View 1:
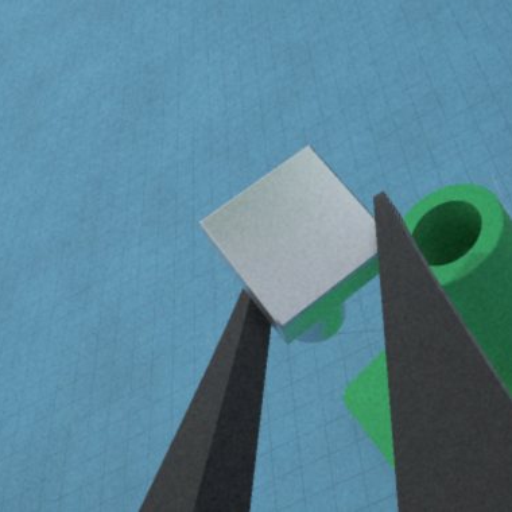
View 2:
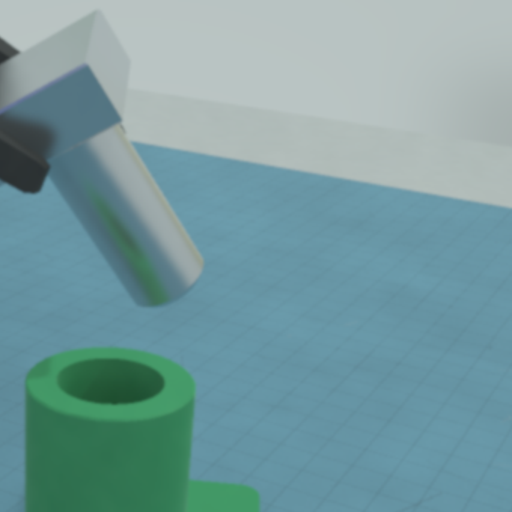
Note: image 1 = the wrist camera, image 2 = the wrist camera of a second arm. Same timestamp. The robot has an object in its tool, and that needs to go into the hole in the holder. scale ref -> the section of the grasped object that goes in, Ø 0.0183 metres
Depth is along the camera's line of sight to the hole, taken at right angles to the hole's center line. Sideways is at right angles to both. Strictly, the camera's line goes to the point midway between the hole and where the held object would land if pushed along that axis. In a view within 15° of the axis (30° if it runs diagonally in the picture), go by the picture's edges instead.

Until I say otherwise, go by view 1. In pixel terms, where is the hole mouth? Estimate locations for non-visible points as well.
(445, 232)
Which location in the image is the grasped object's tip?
(312, 311)
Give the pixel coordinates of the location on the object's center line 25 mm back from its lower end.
(306, 281)
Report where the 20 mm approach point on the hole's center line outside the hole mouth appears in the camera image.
(411, 188)
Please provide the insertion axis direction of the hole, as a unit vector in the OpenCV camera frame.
[0.52, 0.62, 0.59]
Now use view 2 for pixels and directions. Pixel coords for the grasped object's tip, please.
(172, 286)
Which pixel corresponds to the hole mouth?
(110, 380)
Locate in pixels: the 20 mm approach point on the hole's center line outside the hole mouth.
(114, 283)
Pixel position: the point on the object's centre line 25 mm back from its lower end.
(115, 199)
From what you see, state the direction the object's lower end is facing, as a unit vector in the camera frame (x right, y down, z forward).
[0.50, 0.69, 0.51]
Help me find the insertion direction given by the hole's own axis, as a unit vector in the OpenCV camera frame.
[-0.04, 0.90, 0.43]
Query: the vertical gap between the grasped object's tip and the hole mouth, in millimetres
5.5
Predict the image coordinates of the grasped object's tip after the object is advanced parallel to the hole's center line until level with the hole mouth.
(170, 308)
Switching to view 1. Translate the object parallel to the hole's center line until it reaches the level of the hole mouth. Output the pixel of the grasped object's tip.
(323, 321)
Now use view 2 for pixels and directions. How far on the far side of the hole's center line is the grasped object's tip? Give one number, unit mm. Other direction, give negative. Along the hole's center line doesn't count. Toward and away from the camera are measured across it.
39.8
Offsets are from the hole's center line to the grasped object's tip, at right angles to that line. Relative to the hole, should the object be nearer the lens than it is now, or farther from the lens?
Nearer
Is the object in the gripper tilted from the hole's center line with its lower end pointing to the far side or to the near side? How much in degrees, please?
12° to the far side
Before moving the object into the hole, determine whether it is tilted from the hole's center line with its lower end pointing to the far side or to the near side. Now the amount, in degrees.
12° to the far side
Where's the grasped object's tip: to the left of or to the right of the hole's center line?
Right
